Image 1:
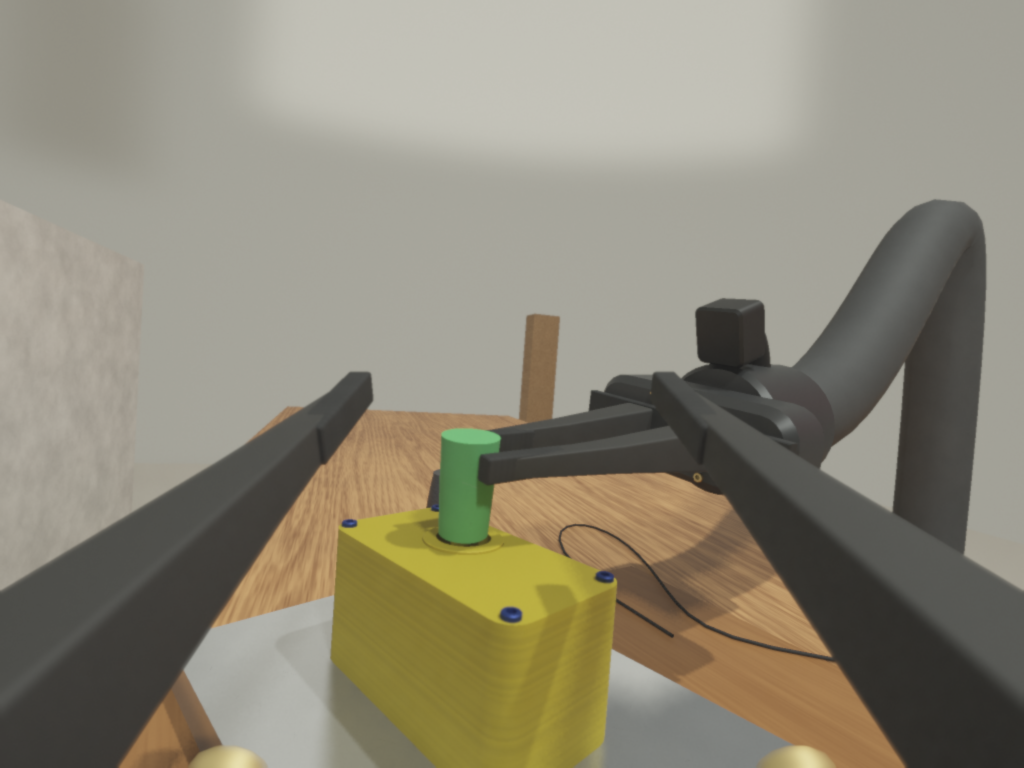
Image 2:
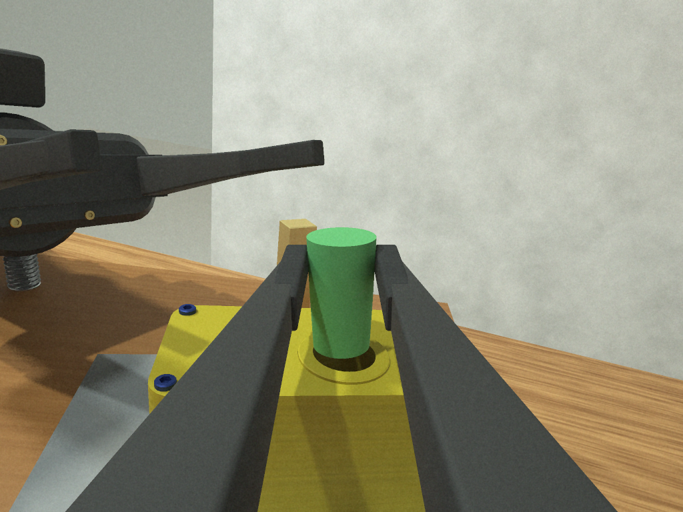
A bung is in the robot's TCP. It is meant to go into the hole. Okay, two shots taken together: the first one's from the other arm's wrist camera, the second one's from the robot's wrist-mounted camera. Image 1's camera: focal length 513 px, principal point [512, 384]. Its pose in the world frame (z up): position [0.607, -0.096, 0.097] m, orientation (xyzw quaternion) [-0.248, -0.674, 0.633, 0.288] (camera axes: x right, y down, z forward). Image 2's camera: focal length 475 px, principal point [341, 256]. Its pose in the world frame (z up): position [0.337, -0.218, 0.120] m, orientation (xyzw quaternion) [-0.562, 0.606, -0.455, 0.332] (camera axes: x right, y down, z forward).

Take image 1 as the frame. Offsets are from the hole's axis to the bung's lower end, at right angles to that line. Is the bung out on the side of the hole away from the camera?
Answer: No
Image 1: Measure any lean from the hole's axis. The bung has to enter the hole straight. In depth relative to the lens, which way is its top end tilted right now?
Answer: Toward the lens
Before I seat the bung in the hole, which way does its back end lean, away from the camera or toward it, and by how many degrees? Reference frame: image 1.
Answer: Toward the camera, by 7 degrees.
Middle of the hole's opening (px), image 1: [463, 536]
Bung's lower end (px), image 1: [463, 531]
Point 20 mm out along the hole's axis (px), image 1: [467, 487]
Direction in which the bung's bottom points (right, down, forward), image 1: [-0.09, 0.98, 0.15]
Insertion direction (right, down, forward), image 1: [-0.07, 1.00, 0.03]
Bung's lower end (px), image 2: [341, 344]
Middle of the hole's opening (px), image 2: [344, 352]
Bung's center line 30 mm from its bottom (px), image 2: [341, 263]
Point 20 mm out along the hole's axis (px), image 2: [351, 301]
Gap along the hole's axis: 2.6 mm
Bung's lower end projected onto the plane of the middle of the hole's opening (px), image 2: [340, 350]
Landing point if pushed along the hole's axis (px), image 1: [462, 538]
